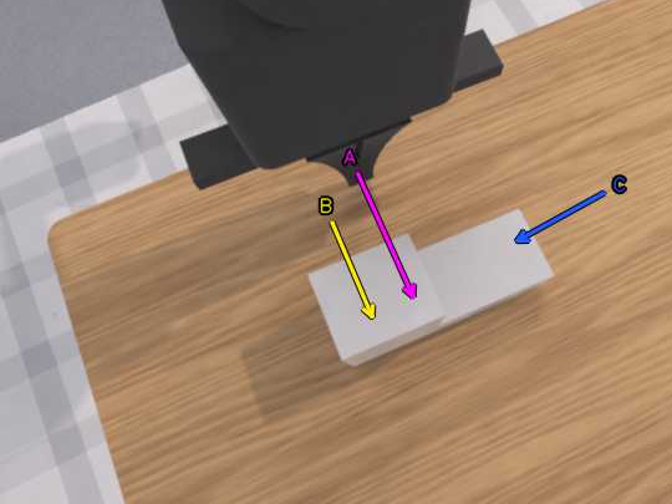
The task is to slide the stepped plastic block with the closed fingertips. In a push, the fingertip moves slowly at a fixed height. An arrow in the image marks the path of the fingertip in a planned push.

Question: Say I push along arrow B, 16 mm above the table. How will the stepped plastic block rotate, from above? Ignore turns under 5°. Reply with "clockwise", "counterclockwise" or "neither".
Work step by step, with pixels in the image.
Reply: The push goes from [332, 222] to [372, 316].
In the image, it goes mostly down.
The center of mass is at [414, 293].
The push's line passes left of the center of mass.
Pushing down, left of the center of mass, turns it counterclockwise.
Answer: counterclockwise
